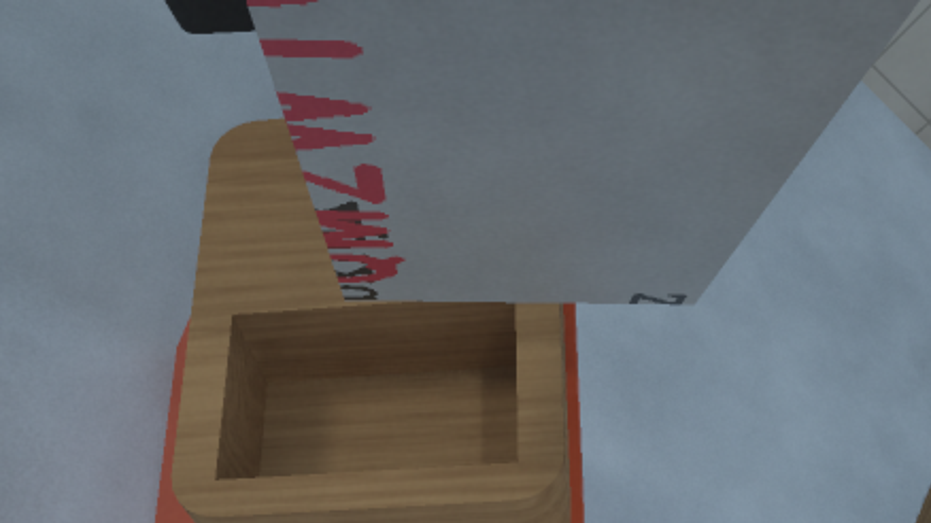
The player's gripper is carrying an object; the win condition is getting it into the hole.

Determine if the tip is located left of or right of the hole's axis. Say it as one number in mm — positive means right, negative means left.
+28.0

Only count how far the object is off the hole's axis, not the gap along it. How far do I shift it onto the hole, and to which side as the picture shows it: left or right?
28.0 mm to the left

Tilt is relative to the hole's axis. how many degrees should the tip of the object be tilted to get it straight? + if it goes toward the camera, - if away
+22°

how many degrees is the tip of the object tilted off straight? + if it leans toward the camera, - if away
-22°

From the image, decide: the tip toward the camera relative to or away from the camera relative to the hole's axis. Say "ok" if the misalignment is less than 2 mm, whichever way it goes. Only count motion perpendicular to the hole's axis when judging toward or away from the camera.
ok

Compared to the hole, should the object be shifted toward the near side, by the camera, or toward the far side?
Toward the near side, 1.2 mm.

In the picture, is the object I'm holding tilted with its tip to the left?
Yes

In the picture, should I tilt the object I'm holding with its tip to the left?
No

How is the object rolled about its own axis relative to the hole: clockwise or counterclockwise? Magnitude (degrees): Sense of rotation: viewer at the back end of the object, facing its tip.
Clockwise, 1°
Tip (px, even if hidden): (520, 191)
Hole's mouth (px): (368, 385)
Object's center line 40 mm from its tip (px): (544, 37)
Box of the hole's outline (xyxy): [215, 294, 518, 480]
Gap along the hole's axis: 32.7 mm
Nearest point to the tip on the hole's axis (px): (317, 248)
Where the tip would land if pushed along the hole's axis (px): (538, 336)
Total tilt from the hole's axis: 23°
